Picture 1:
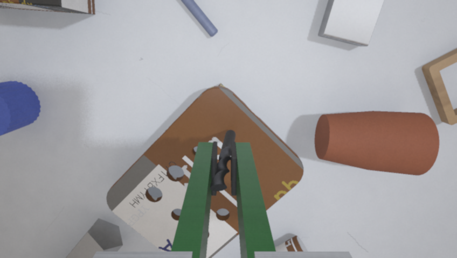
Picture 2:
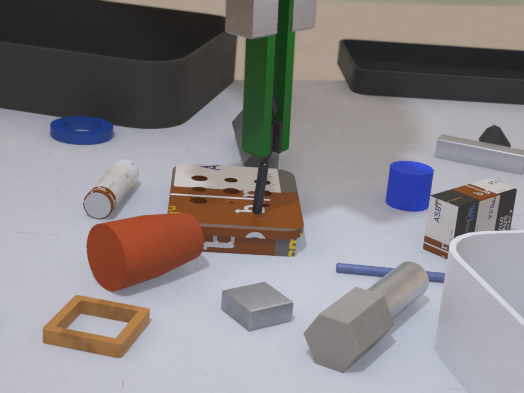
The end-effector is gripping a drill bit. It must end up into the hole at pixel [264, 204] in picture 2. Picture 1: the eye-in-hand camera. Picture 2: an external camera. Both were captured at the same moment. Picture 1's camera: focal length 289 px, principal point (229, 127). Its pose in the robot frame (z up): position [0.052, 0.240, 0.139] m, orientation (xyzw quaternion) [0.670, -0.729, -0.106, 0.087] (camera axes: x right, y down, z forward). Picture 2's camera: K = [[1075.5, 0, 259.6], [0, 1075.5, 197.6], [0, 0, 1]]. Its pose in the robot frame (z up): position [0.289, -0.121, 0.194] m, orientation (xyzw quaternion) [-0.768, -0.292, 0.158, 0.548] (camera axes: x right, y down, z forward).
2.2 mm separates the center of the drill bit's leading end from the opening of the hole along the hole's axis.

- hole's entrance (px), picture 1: (197, 151)
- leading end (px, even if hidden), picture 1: (230, 134)
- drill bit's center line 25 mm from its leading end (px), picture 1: (226, 152)
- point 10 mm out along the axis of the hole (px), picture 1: (195, 159)
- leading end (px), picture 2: (256, 212)
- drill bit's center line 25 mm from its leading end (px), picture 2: (264, 161)
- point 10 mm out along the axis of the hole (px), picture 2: (266, 184)
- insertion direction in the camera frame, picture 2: [-0.08, 0.93, 0.35]
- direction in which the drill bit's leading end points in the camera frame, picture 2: [-0.14, 0.93, 0.34]
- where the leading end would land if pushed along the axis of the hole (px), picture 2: (256, 217)
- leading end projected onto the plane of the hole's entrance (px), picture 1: (230, 133)

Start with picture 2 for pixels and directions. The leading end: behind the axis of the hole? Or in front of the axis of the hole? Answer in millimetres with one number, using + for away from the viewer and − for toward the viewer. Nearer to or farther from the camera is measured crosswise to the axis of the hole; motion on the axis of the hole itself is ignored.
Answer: -17.3

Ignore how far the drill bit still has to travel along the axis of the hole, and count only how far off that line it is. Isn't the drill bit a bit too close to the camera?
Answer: Yes

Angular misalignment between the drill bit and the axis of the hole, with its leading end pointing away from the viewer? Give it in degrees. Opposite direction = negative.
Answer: -1

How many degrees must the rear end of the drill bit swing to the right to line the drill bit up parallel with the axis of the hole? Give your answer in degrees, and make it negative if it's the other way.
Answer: -3

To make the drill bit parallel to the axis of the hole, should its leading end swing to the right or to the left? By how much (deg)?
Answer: right, 3°

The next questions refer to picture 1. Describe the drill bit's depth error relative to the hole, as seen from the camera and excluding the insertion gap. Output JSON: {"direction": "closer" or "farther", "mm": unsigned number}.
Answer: {"direction": "closer", "mm": 11.9}
